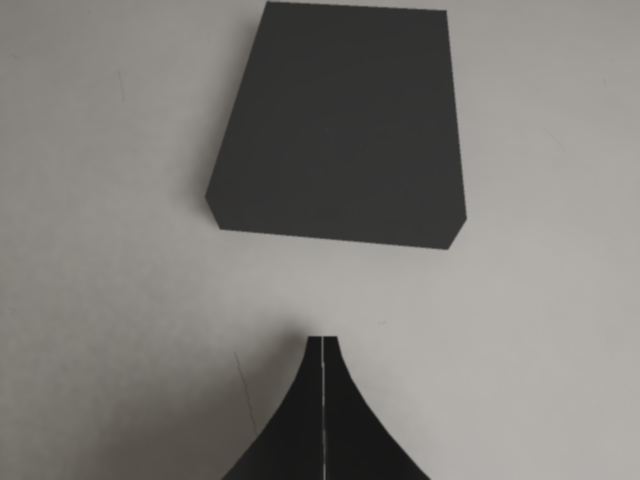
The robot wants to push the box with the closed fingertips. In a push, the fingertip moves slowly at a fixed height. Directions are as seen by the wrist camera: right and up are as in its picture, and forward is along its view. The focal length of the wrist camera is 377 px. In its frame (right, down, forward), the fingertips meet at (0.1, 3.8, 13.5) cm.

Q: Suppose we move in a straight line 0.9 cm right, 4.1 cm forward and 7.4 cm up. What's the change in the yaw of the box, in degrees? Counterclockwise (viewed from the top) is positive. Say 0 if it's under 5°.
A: 0

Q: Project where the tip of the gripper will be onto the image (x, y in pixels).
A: (340, 163)

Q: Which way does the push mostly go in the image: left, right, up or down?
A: up

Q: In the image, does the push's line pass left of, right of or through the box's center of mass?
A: Through it
